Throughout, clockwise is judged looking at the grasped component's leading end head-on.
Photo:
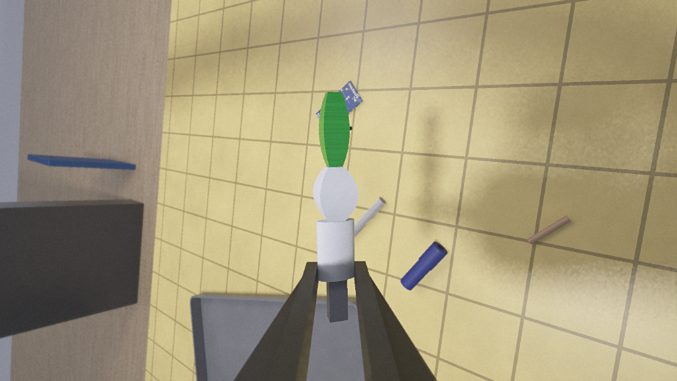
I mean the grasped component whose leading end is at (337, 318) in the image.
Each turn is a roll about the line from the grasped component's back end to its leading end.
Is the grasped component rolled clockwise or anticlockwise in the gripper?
clockwise
